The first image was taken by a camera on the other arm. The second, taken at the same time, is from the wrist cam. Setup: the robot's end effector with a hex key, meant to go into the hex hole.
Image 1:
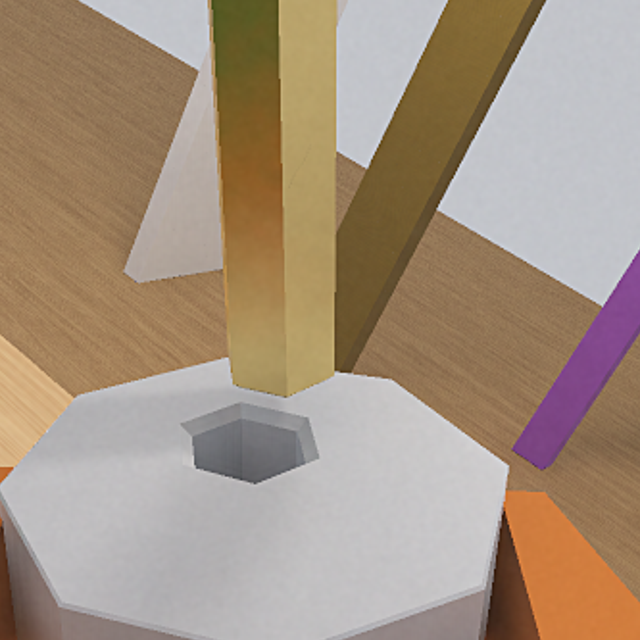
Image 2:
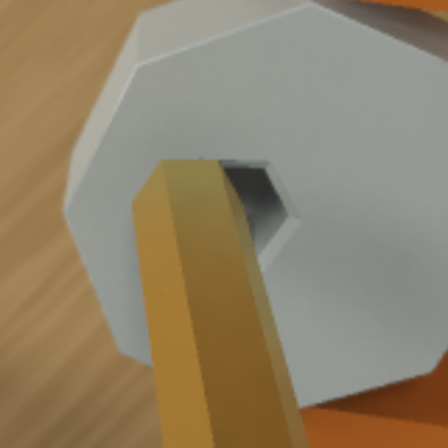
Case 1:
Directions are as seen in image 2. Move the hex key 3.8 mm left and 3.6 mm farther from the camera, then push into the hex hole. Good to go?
No. That move goes the wrong way. Swing the hex key's rear end 4.6 deg left and 3.0 deg closer to the camera, pivoting on its tip. Move the hex key 3.8 mm right and 3.6 mm farther from the camera. Then push it straight in.
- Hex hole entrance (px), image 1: [247, 440]
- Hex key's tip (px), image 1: [280, 369]
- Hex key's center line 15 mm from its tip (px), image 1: [275, 207]
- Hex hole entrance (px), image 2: [230, 217]
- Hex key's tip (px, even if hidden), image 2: [185, 200]
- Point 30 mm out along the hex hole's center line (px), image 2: [242, 378]
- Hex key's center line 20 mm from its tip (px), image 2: [208, 312]
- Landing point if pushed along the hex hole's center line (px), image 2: [185, 182]
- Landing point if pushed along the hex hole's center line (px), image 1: [279, 412]
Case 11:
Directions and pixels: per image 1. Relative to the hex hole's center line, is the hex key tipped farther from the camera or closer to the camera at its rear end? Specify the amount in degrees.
5.2 deg closer
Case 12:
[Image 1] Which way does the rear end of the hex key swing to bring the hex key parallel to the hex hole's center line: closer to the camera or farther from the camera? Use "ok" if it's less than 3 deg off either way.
Farther
